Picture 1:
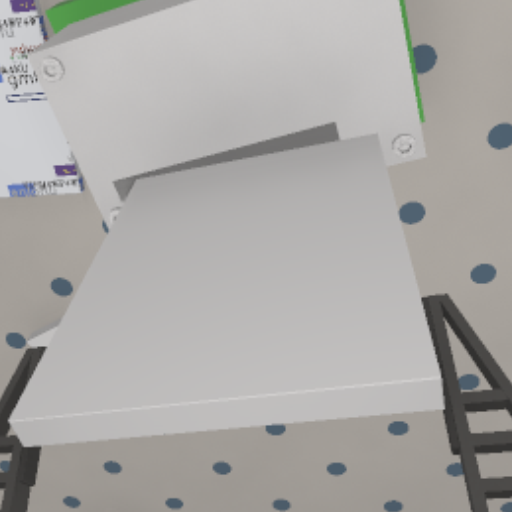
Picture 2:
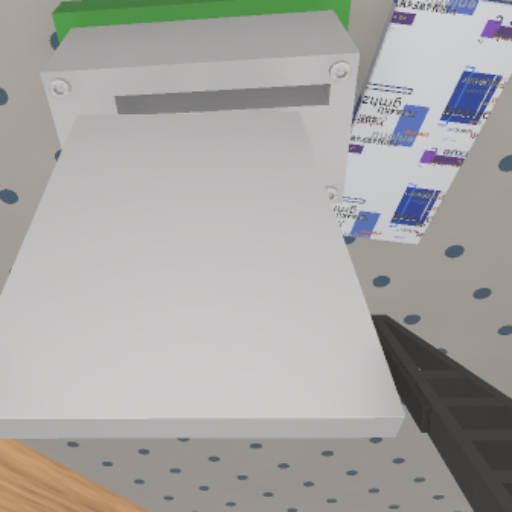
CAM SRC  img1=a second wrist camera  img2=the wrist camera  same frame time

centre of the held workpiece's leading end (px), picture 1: (254,167)
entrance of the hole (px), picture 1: (222,164)
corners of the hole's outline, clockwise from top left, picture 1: (112,181), (335,121), (341,145), (121,202)
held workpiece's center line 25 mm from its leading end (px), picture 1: (246,210)
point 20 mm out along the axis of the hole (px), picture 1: (216,194)
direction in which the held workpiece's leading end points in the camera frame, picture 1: [0.11, -0.52, 0.85]
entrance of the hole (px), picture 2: (221,100)
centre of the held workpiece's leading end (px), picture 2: (187,122)
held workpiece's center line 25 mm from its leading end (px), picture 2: (185,170)
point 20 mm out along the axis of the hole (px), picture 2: (221,133)
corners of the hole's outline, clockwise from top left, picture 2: (114,96), (330,83), (328,104), (118,116)
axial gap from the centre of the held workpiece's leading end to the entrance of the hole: 11 mm
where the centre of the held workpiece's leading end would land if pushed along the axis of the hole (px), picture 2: (189,105)
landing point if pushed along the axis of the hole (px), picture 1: (255,152)

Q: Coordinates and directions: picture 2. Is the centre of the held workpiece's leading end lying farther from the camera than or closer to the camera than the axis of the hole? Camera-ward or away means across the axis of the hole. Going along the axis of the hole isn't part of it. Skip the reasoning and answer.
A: farther

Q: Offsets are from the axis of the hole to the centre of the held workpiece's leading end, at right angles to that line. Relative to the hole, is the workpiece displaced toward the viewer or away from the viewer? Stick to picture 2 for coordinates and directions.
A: Away from the viewer

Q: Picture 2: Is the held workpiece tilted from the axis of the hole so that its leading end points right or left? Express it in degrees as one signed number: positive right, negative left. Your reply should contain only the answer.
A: -2

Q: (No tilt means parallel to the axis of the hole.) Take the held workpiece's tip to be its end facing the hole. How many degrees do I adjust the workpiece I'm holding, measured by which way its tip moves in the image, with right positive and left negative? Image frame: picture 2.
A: 2°

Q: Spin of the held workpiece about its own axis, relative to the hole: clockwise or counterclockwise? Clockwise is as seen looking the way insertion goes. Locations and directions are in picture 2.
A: clockwise

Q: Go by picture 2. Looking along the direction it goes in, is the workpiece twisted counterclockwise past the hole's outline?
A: No.
